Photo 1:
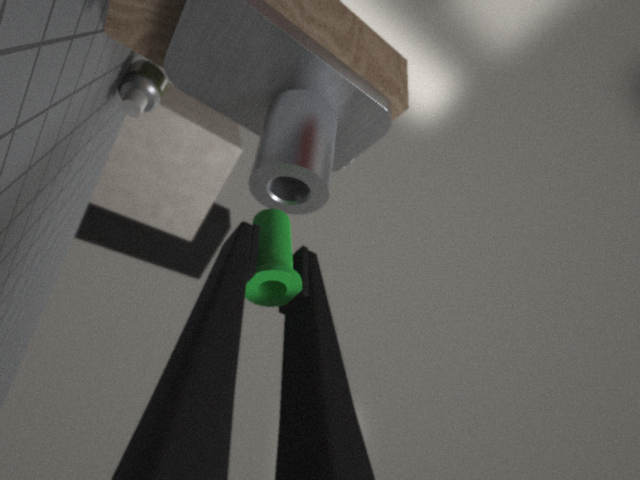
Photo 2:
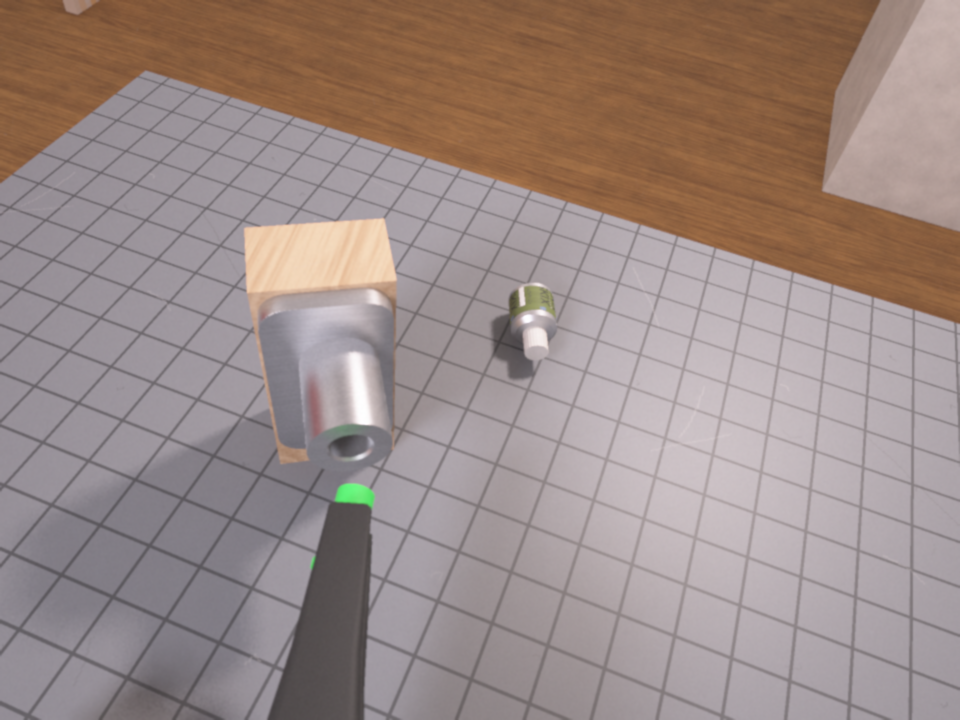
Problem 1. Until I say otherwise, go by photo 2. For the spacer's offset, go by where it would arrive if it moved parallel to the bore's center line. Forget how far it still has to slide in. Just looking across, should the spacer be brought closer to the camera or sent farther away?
closer
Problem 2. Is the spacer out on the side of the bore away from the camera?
Yes
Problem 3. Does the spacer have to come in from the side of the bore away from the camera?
Yes
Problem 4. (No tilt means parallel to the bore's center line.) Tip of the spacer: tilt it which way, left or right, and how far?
18° to the left
